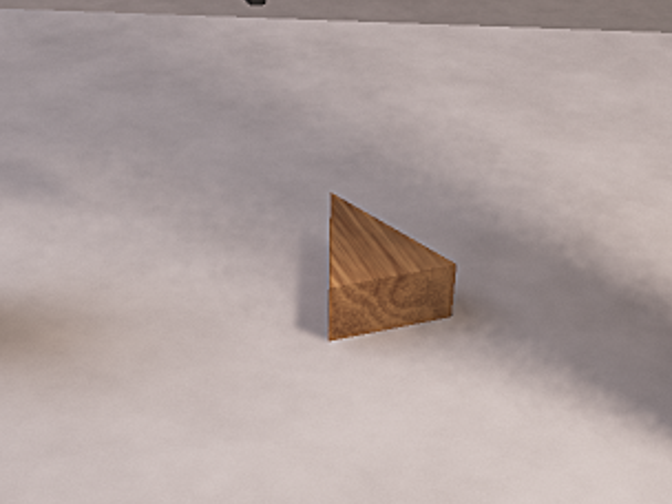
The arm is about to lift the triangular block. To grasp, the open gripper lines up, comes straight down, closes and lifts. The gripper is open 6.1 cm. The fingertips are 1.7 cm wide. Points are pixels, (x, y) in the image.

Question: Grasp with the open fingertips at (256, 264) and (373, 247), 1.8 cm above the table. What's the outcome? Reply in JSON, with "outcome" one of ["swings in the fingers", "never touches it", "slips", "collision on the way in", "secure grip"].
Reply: {"outcome": "collision on the way in"}
